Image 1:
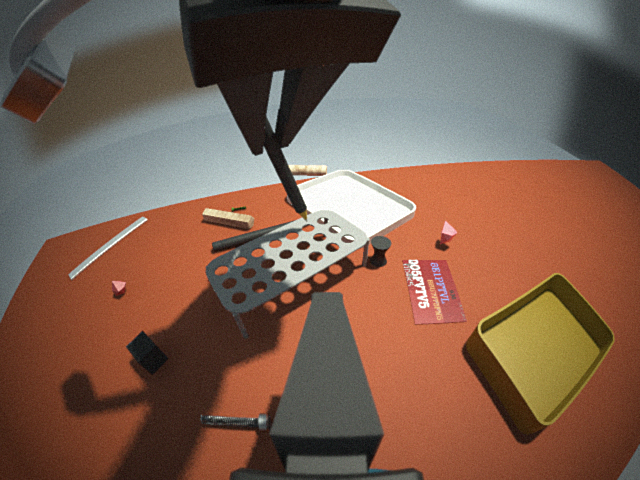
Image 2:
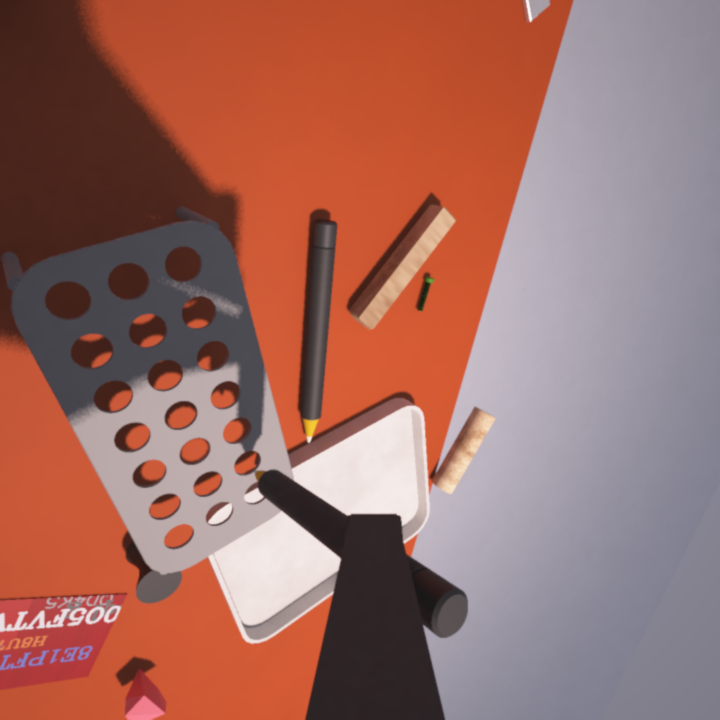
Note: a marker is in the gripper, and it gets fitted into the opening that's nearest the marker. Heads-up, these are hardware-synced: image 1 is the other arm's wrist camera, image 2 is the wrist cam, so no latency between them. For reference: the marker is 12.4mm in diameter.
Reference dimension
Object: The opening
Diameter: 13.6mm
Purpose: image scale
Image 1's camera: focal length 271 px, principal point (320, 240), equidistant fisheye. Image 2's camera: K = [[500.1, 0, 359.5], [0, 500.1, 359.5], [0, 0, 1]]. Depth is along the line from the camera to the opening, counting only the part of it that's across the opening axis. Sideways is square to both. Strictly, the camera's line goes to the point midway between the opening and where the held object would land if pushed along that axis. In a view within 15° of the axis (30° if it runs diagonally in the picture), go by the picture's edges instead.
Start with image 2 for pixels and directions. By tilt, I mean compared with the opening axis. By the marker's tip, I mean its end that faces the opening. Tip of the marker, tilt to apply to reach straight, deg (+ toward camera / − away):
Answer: 16°
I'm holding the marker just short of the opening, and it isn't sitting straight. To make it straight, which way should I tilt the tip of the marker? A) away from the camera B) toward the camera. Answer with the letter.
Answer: B
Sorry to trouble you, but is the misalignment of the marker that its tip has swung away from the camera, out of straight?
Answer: Yes
